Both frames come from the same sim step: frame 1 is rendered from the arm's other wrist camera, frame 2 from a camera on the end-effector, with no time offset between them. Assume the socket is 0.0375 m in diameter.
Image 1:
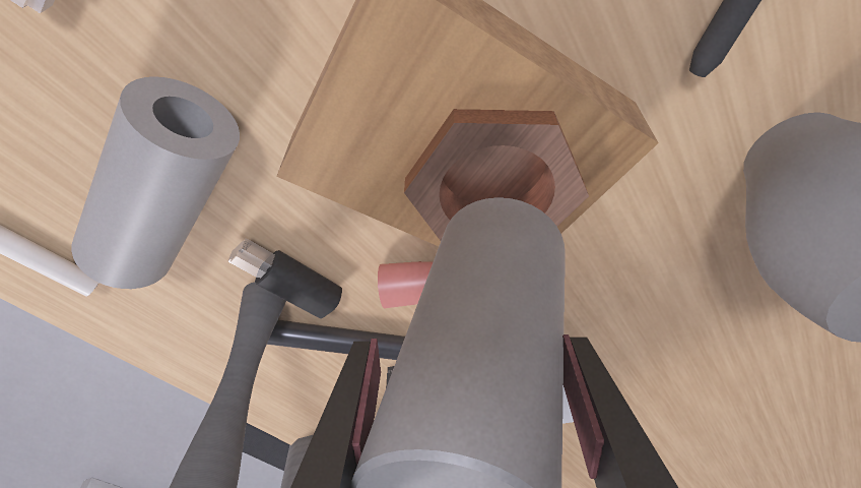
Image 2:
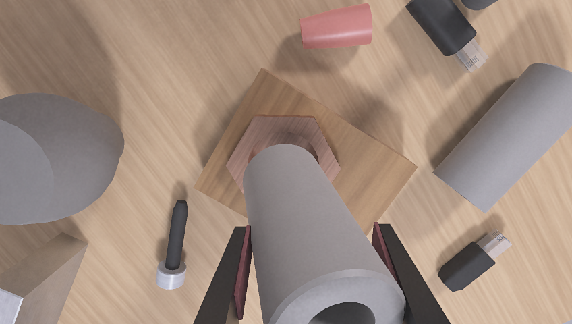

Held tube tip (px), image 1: (502, 251)
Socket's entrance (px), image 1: (496, 194)
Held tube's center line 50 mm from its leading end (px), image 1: (476, 388)
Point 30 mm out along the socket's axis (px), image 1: (505, 261)
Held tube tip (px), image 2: (282, 180)
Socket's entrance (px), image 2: (283, 167)
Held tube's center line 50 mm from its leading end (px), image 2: (310, 254)
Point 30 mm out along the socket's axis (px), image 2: (280, 186)
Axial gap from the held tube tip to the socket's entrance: 25 mm
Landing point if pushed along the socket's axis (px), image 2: (284, 165)
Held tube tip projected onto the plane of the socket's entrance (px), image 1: (494, 196)

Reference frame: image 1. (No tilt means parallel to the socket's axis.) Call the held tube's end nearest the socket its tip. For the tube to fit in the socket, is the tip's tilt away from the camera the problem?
Yes

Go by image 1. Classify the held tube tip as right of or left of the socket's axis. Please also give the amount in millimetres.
Left, 1 mm

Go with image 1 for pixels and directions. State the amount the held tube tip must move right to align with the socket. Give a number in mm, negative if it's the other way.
1

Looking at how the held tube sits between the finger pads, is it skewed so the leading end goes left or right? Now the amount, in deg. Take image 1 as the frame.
Right, 12.1 degrees

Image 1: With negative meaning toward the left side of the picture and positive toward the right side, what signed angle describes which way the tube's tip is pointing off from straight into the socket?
+10.5°

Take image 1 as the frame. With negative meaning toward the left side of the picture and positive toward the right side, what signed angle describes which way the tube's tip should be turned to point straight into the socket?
-10.5°

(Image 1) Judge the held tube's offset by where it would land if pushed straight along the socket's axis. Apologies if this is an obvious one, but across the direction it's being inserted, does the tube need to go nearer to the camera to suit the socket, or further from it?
nearer

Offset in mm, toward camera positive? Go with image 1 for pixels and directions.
-1 mm

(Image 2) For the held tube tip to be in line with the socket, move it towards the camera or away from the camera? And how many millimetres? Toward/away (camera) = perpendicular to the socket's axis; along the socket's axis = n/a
Away, 1 mm
